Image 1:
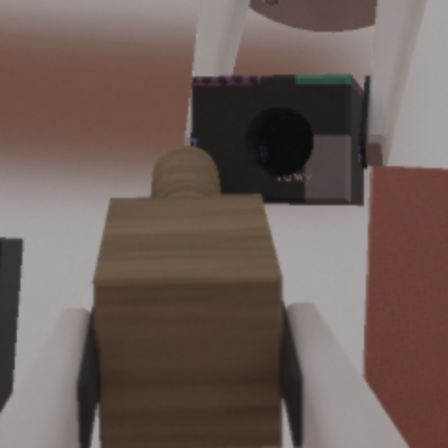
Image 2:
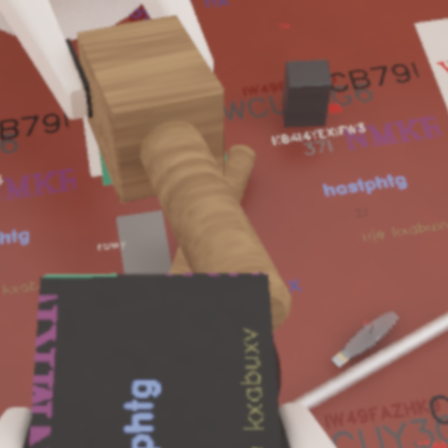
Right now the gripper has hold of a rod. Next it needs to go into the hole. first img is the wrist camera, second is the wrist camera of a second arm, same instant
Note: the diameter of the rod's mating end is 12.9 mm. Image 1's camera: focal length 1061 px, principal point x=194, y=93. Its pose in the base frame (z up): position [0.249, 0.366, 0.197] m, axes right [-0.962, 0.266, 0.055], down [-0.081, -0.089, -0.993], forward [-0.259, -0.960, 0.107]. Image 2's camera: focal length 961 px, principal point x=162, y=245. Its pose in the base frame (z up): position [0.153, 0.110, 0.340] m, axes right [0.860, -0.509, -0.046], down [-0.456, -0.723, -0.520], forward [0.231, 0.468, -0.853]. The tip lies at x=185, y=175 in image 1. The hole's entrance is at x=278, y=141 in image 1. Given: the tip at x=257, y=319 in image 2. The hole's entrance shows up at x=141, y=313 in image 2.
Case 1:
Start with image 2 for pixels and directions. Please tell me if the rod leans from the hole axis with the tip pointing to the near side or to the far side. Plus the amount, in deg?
18 deg to the near side

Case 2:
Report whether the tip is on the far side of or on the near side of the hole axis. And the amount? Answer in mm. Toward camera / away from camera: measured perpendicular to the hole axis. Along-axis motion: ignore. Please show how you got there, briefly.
Tip at x=257, y=319, hole at x=141, y=313
Gap along the axis ≈ 2.3 mm
Pushed straight in, it lands at x=258, y=332
Its miss has a component of 21.7 px to the far side
Scale that way ≈ 2.88 px/mm
Offset = 21.7 / 2.88 = 7.5 mm
=> 7.5 mm to the far side
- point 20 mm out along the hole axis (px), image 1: x=258, y=132
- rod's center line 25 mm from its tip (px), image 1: x=186, y=215
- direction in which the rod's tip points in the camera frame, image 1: [-0.01, -0.20, 0.98]
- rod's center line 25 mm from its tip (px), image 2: x=209, y=224
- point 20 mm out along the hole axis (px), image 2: x=142, y=203
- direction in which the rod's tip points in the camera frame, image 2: [0.27, 0.62, -0.74]
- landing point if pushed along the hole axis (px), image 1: x=188, y=176

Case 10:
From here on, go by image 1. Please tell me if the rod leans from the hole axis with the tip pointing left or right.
left

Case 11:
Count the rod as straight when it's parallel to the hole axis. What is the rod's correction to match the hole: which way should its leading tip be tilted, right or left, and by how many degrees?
Right, 15 degrees

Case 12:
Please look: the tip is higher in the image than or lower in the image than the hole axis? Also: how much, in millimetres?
6.4 mm lower

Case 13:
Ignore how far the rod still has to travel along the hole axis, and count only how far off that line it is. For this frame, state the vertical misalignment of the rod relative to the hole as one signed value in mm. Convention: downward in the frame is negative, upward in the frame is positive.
-6.4 mm
